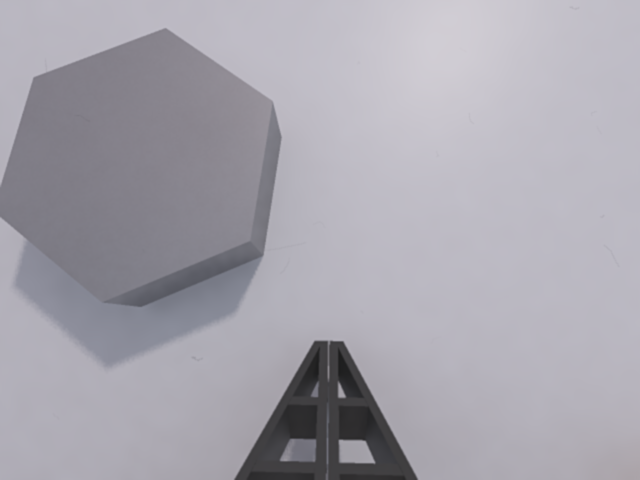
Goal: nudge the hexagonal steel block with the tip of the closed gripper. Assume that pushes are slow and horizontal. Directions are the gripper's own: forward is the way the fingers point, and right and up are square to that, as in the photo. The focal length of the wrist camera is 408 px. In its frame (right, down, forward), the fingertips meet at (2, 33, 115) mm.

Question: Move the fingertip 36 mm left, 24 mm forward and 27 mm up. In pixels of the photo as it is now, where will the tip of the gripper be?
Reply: (211, 231)

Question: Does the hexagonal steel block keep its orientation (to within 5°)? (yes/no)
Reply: yes
